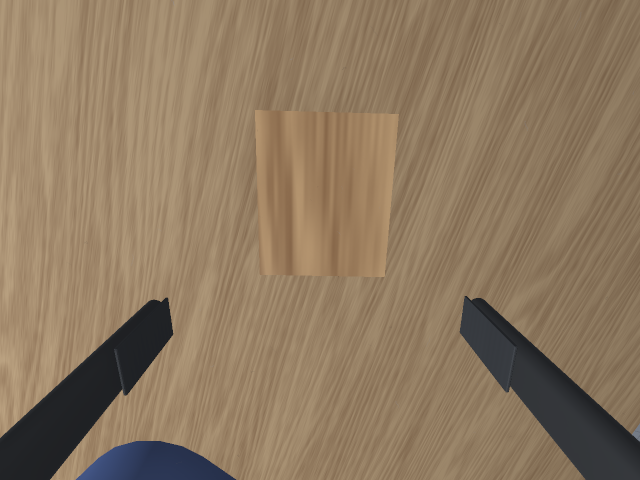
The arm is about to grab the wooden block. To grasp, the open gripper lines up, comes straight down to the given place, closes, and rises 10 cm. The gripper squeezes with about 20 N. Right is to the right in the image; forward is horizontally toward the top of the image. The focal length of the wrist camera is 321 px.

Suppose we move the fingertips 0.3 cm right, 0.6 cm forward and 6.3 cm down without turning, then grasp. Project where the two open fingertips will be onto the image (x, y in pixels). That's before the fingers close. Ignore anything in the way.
(224, 247) and (418, 247)

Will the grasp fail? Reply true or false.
false
